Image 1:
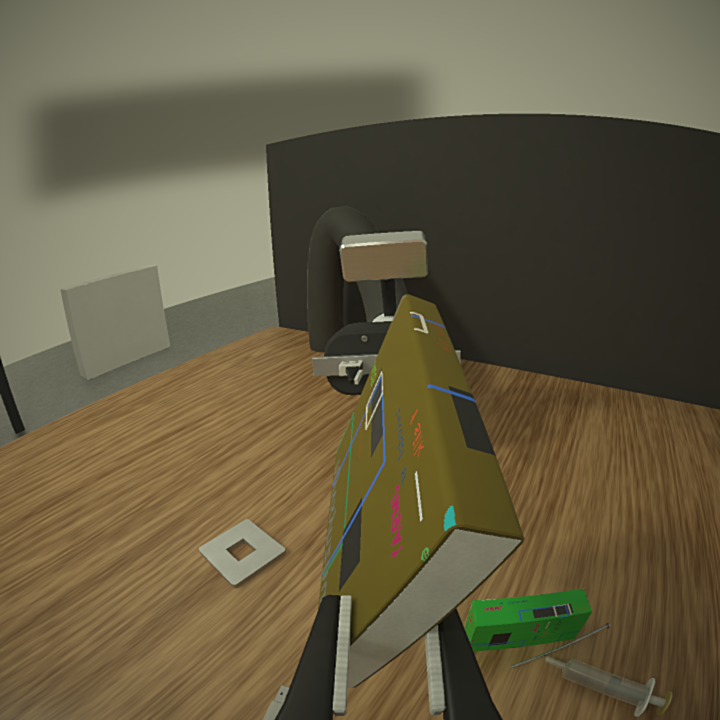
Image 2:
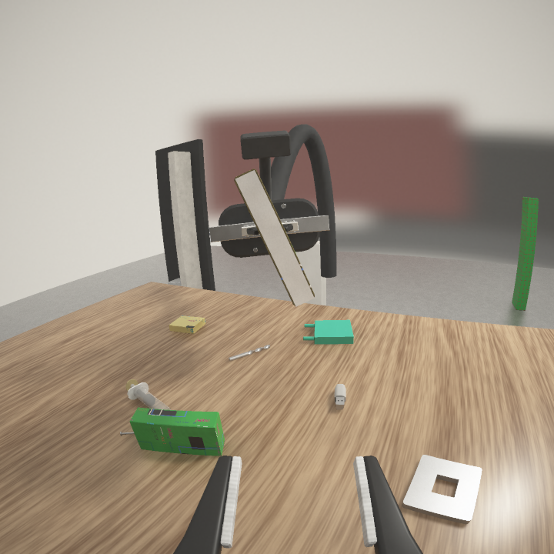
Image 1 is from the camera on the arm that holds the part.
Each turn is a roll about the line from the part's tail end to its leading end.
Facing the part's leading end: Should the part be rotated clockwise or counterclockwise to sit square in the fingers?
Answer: Clockwise

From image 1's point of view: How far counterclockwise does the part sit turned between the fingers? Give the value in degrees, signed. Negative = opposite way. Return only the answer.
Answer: -19.6

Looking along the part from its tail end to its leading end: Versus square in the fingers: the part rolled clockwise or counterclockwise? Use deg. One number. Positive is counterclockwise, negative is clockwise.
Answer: -19.6
